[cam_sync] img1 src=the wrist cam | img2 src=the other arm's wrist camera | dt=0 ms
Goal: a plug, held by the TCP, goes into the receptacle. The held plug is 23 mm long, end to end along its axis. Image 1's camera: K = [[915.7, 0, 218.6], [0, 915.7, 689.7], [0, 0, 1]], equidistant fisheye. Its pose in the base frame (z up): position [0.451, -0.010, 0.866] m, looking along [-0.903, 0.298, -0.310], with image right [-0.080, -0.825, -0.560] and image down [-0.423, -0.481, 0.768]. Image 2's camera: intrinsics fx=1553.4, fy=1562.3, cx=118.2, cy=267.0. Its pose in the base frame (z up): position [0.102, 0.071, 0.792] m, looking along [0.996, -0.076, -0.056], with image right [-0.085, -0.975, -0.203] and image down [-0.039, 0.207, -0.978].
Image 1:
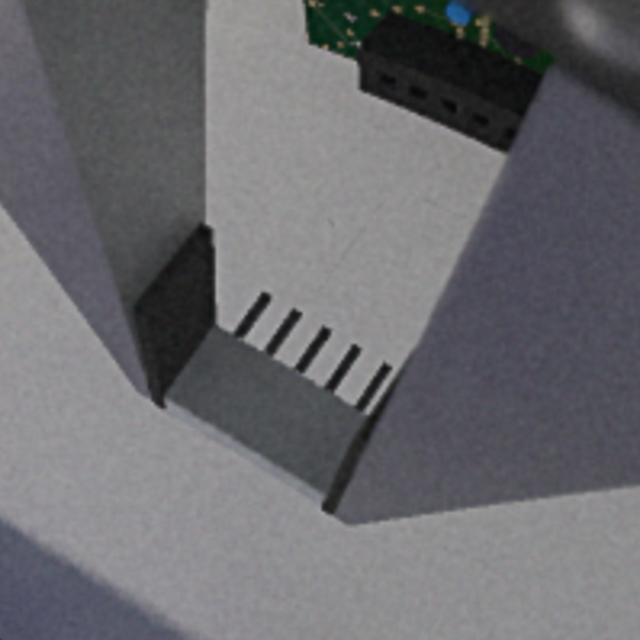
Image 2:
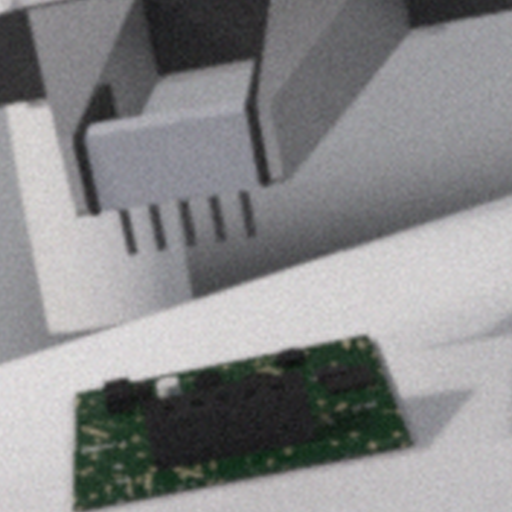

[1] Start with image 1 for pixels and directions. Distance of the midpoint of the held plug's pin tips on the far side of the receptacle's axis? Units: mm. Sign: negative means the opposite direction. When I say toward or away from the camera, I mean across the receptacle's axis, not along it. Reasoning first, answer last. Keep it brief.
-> Image 1: leading end at [327, 329], receptacle at [448, 106]
Image 2: leading end at [192, 244], receptacle at [223, 396]
Let g be the gap along the axis, d the offset away from image 1's camera, and s the offset to the right in image 1
s ≈ 4.6 mm
In image 1 it looks 36.8 mm out along the axis: 0.78 g + 0.62 d - 0.01 s = 36.8
In image 2 it looks 25.8 mm out along the axis: 0.89 g - 0.43 d - 0.14 s = 25.8
Solving: g = 36.3 mm, d = 13.7 mm
=> 13.7
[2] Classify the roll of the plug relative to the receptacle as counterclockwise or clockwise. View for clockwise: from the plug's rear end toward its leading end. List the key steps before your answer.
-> Across its leading end, its midline runs from [263, 292] to [391, 369]
Matched to the receptacle, that would run from [263, 297] to [393, 364]
So it's rolled about 9° clockwise
=> clockwise
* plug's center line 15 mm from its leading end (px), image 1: [272, 410]
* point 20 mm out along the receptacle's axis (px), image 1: [382, 195]
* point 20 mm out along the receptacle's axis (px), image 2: [203, 298]
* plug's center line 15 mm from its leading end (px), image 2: [174, 160]
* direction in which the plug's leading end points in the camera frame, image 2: [0.21, 0.91, 0.36]
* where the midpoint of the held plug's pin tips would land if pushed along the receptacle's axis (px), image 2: [231, 433]
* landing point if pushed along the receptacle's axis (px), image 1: [443, 165]
